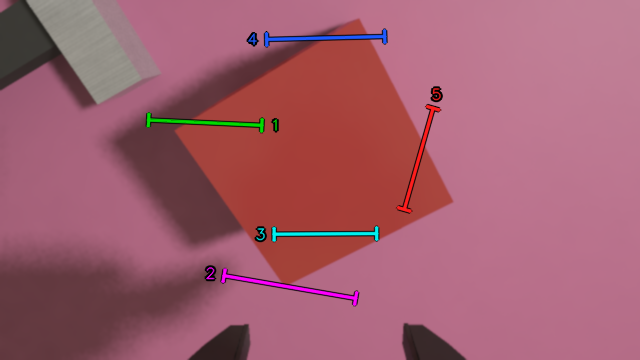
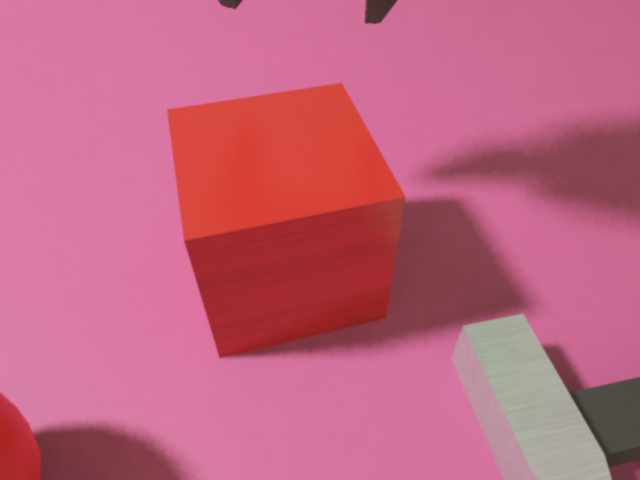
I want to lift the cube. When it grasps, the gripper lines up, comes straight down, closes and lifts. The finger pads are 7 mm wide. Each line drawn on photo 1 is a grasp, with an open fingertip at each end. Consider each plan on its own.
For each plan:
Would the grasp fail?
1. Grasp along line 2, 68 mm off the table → Yes.
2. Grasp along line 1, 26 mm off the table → Yes.
